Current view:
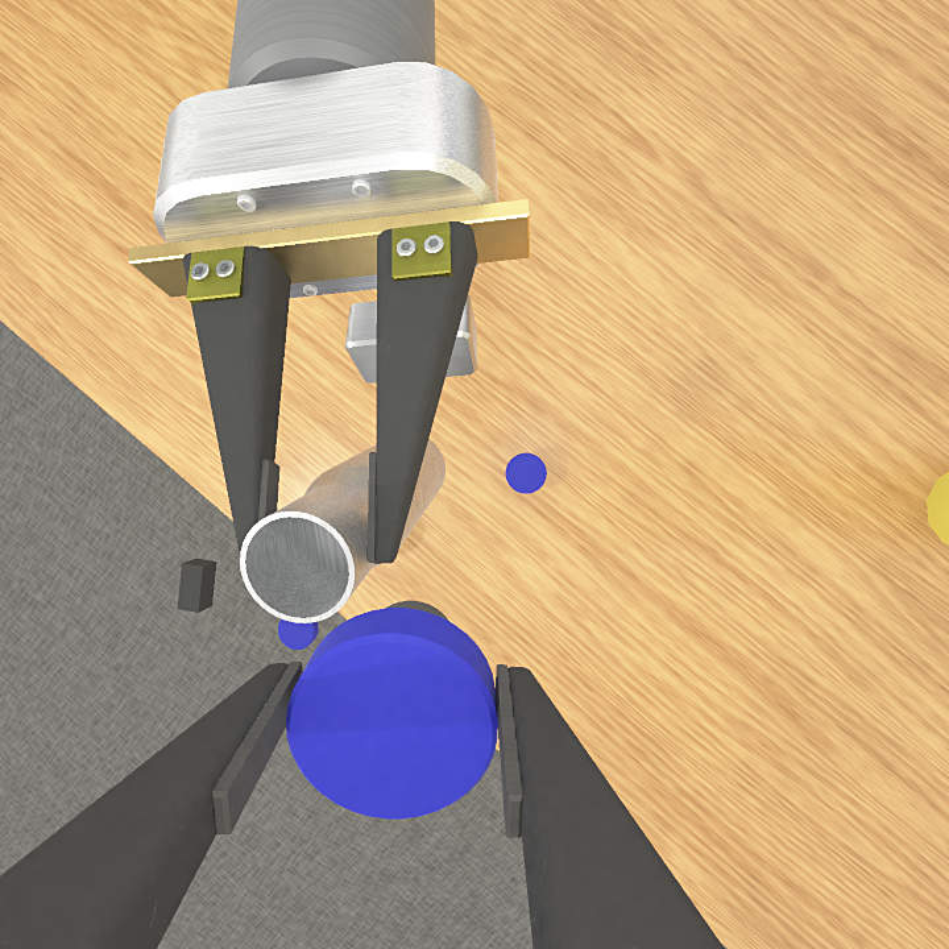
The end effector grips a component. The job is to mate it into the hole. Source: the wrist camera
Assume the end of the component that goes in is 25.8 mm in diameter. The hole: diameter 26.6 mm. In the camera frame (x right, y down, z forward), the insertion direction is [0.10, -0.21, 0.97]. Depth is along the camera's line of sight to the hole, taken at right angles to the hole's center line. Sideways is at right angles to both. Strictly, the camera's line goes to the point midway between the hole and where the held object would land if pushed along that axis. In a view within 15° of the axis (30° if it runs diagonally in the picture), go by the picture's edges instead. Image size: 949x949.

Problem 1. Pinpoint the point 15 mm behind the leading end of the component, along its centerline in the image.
[402, 681]
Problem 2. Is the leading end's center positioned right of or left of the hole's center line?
Right
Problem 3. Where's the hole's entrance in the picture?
[296, 568]
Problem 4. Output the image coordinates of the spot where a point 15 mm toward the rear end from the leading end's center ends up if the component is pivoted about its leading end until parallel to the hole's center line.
[395, 681]
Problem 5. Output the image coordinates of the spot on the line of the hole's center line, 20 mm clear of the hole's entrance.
[255, 605]
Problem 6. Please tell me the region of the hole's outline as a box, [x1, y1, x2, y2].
[245, 517, 348, 617]
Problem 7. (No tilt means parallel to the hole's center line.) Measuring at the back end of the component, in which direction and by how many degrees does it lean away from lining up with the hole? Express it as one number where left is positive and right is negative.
-5°
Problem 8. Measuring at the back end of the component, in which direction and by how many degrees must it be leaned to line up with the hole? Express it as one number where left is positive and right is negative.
+5°
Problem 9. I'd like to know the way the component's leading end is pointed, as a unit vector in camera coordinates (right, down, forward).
[-0.01, -0.21, 0.98]
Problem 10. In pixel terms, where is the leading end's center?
[411, 641]
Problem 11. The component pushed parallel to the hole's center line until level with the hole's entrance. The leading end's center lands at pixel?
[421, 618]
